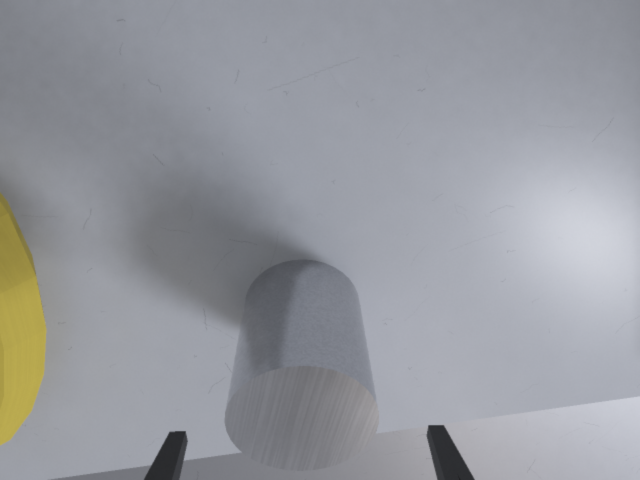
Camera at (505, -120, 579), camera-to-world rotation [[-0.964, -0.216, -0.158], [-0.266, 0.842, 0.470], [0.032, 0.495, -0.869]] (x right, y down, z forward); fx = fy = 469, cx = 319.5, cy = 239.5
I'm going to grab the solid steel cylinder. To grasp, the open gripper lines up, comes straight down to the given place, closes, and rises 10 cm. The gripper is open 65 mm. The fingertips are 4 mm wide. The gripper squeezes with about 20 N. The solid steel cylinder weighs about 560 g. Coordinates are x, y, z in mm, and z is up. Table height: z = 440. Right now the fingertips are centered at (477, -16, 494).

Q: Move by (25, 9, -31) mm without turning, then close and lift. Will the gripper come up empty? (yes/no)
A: yes
